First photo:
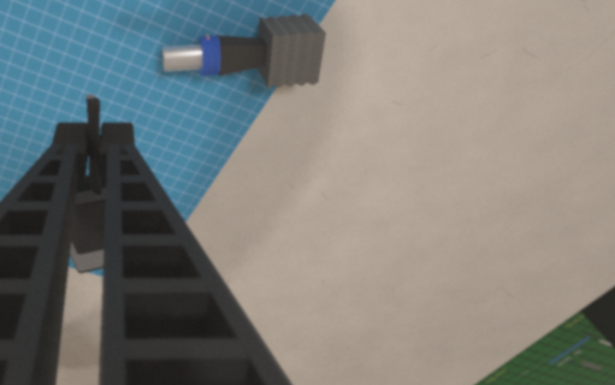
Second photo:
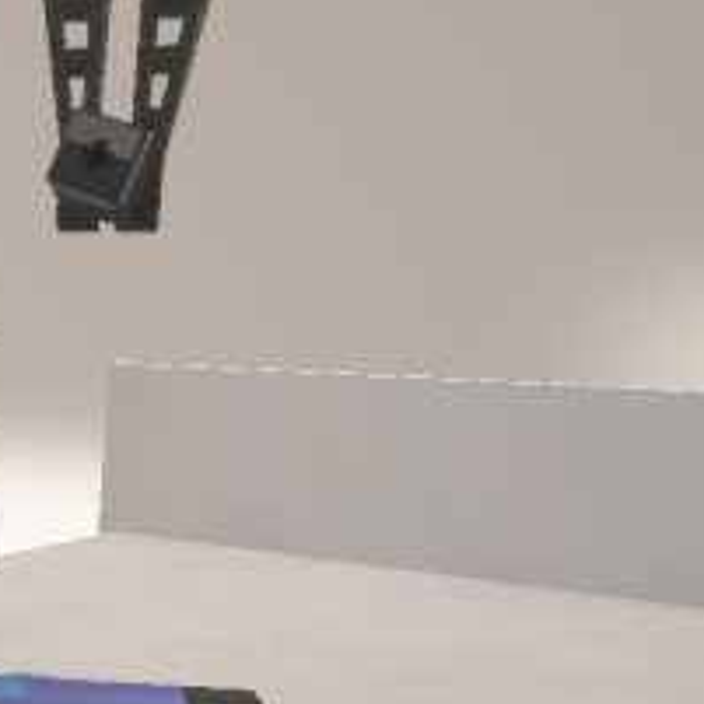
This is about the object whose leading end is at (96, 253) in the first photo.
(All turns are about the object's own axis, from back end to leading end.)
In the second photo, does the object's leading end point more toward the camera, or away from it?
Toward
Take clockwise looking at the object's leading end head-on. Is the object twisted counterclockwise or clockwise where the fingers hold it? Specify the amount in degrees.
19° clockwise
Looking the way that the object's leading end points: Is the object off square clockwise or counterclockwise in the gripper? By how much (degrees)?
19° counterclockwise
